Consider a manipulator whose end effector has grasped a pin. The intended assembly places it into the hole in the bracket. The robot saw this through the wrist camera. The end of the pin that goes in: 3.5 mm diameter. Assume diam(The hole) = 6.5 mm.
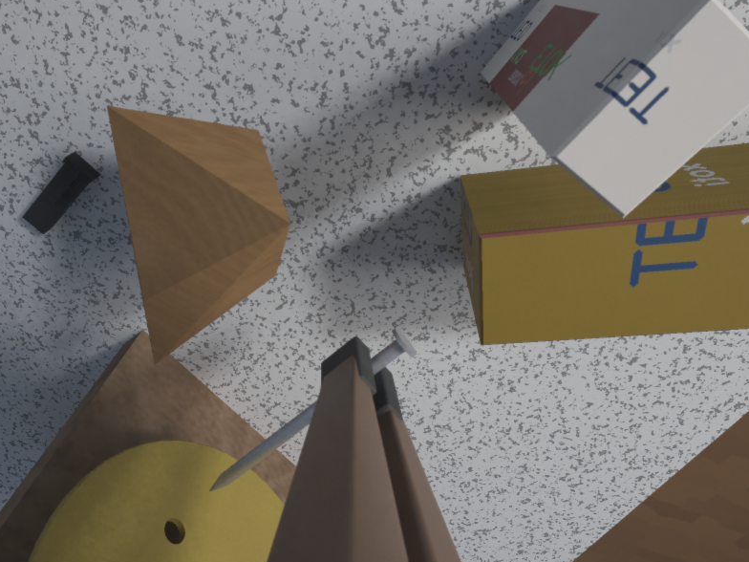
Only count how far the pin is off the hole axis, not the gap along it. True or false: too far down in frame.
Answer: False
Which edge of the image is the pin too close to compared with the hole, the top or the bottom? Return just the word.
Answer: top
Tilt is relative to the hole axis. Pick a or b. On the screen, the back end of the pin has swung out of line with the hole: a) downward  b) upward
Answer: b
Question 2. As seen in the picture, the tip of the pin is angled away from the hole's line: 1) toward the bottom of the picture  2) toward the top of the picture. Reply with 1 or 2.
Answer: 1
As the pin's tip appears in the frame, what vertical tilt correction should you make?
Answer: Tip tilted up
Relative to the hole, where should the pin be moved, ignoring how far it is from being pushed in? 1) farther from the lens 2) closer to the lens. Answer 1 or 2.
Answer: 2
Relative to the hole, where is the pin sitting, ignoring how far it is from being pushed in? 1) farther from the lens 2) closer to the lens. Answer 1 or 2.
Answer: 1
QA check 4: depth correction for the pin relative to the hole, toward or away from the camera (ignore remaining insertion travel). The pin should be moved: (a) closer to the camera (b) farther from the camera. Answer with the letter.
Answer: a
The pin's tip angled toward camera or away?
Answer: toward
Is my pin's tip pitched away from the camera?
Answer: No.
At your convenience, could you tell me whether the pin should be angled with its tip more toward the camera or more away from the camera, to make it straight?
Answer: Away
